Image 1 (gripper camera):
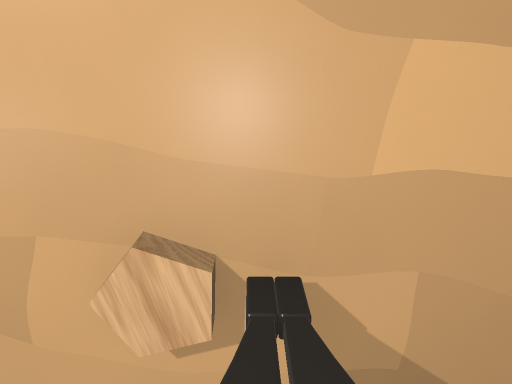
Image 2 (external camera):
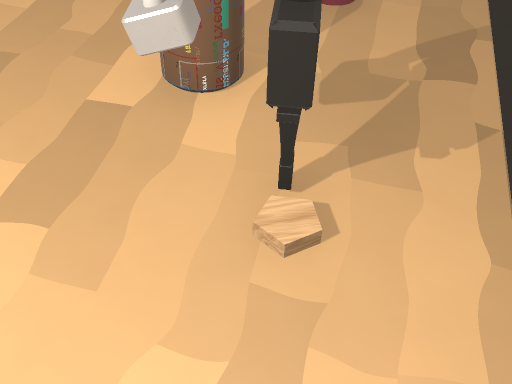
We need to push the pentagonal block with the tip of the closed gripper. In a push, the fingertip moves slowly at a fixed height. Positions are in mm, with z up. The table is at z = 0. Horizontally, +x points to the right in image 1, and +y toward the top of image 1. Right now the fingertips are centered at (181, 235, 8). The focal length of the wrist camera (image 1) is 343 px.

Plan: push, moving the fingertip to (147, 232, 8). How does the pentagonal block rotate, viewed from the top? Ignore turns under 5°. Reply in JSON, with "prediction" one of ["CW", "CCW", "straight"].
{"prediction": "straight"}

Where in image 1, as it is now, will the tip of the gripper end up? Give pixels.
(179, 296)

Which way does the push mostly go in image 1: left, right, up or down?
left
